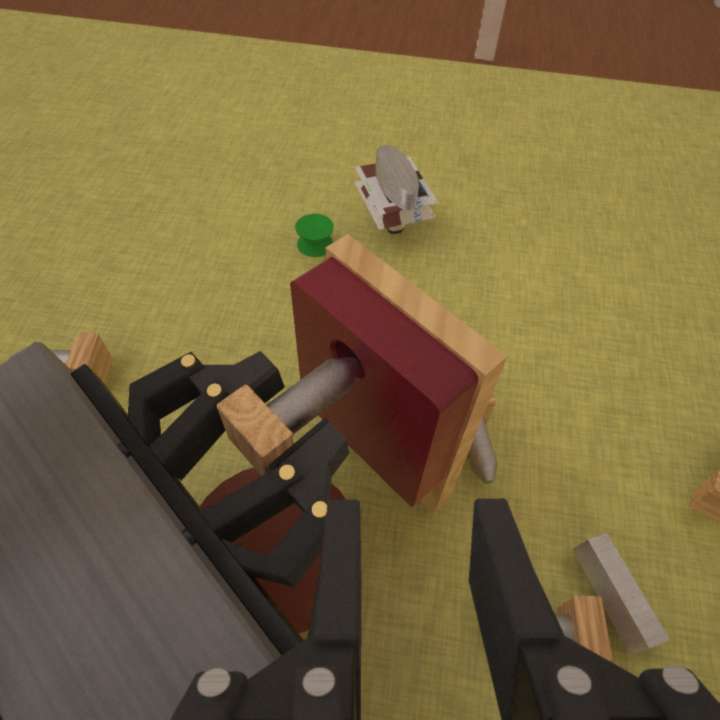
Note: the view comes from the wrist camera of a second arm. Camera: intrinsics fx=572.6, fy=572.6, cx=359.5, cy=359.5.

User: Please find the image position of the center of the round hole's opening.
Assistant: [347, 361]
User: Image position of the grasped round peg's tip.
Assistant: [355, 362]
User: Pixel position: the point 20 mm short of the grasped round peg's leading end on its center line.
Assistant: [312, 395]
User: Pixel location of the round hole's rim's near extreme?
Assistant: [354, 356]
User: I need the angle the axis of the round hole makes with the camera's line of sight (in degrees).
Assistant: 67
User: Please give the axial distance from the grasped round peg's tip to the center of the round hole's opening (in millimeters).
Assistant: 0.1
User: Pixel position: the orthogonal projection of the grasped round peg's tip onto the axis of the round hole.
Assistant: [347, 361]
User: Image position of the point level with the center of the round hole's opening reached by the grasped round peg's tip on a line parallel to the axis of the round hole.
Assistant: [356, 362]
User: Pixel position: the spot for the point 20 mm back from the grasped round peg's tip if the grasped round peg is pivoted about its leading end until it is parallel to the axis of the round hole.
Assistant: [312, 394]
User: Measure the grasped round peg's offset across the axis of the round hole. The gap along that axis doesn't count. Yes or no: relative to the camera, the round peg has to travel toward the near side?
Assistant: No
